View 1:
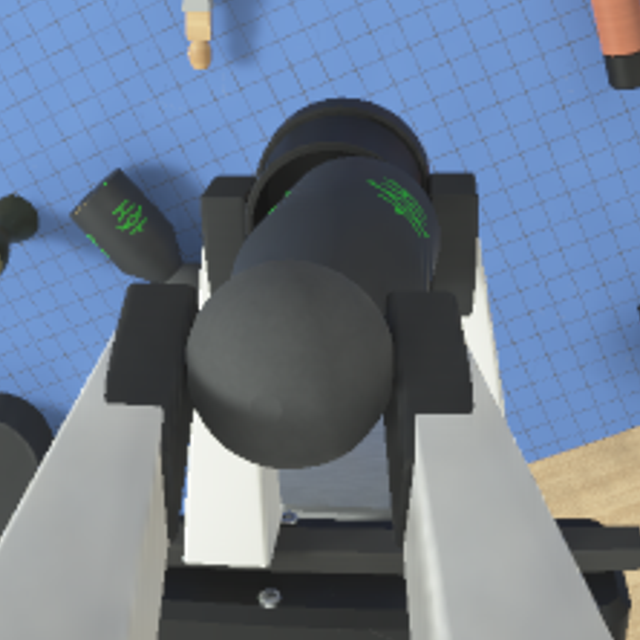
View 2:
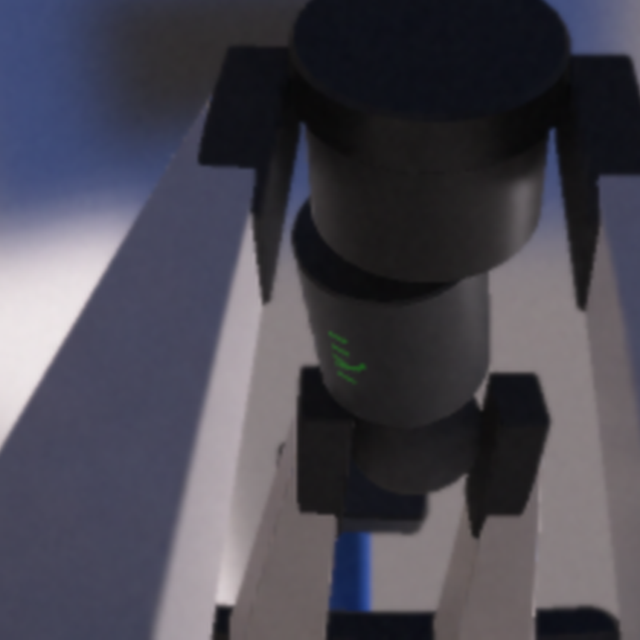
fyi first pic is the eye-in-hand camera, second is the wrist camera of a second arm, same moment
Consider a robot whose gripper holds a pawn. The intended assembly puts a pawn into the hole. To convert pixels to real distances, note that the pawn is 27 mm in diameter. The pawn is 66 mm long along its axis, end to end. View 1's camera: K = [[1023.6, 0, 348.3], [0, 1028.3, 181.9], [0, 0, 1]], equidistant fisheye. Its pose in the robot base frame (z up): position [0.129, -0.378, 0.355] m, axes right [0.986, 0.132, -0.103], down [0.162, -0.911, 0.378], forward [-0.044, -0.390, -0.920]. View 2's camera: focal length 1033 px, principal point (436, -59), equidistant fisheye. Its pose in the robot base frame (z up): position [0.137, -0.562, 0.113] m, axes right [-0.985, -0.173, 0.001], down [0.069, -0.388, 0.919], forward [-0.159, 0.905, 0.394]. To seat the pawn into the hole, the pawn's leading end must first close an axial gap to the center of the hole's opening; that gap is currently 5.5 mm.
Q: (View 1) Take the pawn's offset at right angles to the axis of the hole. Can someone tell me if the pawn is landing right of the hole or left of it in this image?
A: It's landing right of it.
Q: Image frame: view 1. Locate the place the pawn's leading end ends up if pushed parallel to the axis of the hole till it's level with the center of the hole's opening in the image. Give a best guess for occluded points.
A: (361, 224)
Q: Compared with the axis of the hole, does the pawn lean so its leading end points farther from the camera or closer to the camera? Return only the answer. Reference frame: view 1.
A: farther
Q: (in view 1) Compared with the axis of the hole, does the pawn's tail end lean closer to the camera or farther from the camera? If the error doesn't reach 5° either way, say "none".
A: none
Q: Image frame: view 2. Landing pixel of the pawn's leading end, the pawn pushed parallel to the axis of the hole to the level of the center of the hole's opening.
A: (388, 197)
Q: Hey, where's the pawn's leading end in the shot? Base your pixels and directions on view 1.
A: (358, 236)
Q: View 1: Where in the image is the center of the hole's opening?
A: (332, 228)
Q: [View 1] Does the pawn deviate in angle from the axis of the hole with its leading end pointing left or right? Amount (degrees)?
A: right, 5°
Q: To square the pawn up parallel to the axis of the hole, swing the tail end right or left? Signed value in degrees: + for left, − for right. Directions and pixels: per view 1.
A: -5
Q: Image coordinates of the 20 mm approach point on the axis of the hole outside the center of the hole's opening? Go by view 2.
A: (423, 302)
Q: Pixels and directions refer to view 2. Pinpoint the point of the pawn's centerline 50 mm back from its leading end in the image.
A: (412, 415)
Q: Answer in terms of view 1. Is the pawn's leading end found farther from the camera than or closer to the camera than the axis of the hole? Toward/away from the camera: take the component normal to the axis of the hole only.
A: closer
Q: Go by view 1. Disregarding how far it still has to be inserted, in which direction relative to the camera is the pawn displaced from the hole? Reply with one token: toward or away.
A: toward
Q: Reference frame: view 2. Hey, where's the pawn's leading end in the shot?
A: (388, 227)
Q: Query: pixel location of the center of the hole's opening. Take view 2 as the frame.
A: (426, 201)
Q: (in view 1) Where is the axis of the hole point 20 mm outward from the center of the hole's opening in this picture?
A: (319, 273)
